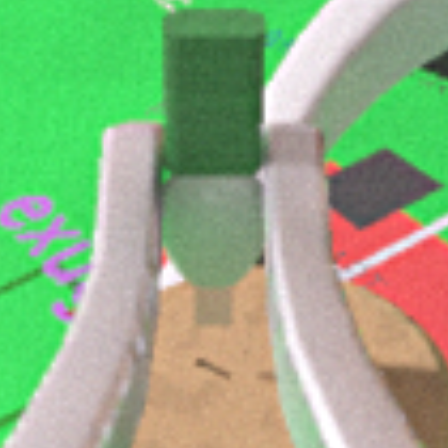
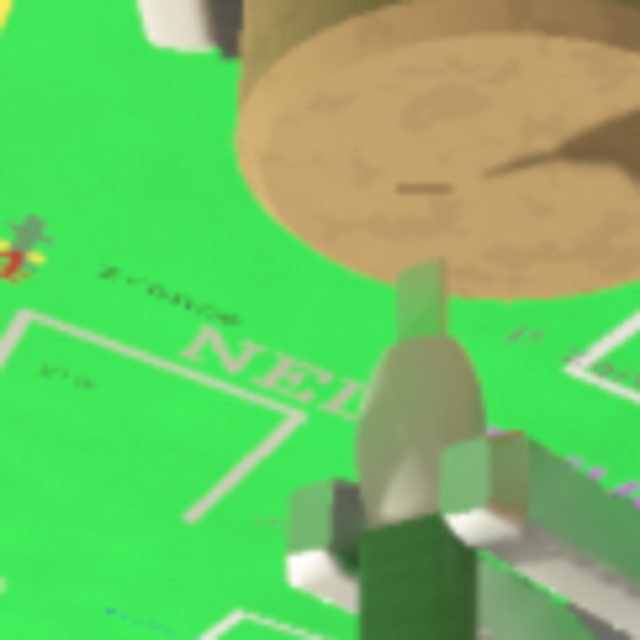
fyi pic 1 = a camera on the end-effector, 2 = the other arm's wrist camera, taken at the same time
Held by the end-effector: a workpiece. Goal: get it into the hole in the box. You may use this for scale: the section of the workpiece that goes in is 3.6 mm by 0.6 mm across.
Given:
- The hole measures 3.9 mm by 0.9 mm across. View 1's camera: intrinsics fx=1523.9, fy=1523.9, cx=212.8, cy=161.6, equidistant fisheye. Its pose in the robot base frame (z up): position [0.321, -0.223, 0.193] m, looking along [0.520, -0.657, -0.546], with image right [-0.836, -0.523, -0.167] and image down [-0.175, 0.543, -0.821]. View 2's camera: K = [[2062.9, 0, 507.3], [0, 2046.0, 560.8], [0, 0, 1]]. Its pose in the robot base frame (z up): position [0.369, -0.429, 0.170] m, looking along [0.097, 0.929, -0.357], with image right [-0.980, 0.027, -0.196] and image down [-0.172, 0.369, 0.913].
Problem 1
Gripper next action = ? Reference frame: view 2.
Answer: Roll the workpiece 33° clockwise, as seen from its rear end. Then guide it straight in.

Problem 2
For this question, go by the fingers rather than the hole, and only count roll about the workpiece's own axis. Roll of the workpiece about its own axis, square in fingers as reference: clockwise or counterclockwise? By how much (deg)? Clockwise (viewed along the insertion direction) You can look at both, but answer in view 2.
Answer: Unclear from this view: probably between 14° clockwise and 18° counterclockwise. I'd look again from closer, or from another side.
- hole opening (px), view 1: [213, 368]
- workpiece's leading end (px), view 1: [213, 324]
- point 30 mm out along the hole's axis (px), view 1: [213, 121]
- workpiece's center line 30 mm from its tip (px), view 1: [213, 62]
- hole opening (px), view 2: [424, 188]
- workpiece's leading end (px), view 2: [422, 265]
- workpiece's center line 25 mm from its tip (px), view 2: [417, 610]
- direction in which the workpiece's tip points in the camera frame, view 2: [0.00, -0.93, 0.37]
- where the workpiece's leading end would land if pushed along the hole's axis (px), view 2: [423, 188]
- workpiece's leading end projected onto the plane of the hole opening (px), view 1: [213, 368]
